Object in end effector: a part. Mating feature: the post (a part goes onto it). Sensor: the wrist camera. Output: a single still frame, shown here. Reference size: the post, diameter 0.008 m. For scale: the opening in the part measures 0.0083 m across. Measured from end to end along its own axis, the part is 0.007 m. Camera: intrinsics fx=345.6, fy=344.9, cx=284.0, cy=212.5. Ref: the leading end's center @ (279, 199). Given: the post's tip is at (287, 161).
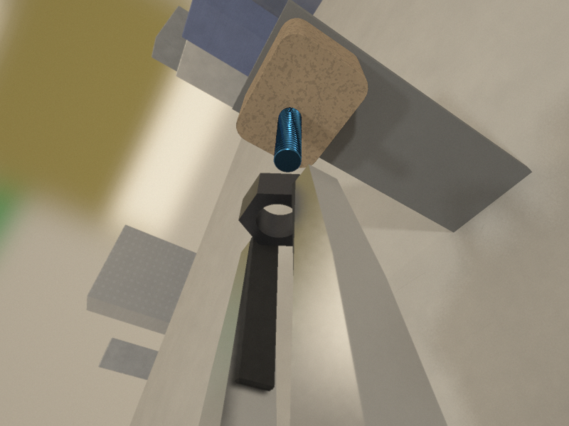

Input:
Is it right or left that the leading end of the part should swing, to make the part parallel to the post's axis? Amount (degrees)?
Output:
0°
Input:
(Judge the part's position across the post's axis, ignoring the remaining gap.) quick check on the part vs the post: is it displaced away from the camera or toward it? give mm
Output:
toward the camera, 7.8 mm
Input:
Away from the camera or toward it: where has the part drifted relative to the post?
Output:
Toward it
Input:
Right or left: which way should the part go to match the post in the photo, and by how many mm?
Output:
Right, 1.2 mm
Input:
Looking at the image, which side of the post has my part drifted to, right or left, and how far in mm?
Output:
Left, 1.2 mm
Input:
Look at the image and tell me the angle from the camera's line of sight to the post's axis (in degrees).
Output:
32
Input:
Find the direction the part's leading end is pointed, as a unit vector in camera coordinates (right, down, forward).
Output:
[0.04, -0.64, 0.76]
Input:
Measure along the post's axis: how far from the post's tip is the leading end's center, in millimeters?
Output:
27.2 mm
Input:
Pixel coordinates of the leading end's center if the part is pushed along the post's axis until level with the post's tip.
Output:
(284, 135)
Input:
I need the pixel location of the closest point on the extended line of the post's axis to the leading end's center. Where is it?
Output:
(283, 228)
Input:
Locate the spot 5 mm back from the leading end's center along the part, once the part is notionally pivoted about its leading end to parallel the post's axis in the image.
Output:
(278, 215)
